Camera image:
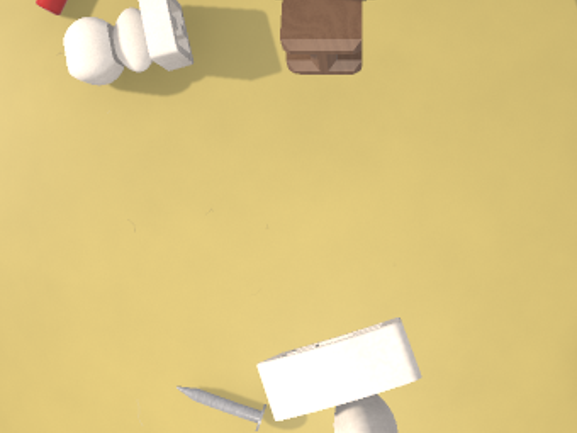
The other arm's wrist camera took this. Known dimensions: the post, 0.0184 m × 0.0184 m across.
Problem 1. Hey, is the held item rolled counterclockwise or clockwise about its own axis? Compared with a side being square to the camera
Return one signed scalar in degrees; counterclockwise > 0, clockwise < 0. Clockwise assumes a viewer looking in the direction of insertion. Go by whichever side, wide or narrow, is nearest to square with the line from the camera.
6

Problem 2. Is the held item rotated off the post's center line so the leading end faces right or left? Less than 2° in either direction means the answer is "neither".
Left

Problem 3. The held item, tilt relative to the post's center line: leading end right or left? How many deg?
Left, 18°

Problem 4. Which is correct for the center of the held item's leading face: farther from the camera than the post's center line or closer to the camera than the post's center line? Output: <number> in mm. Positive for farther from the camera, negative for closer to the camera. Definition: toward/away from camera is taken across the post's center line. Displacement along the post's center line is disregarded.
-7

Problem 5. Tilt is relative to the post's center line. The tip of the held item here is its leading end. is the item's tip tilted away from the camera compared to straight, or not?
yes

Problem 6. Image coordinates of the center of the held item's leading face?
x=334, y=339

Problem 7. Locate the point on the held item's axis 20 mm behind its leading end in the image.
x=366, y=430

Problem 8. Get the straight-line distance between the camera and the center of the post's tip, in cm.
13.9 cm

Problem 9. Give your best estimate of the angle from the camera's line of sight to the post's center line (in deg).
67°

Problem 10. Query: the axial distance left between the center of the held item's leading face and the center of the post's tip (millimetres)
62 mm

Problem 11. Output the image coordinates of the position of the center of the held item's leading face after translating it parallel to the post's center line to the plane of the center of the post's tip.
x=337, y=52
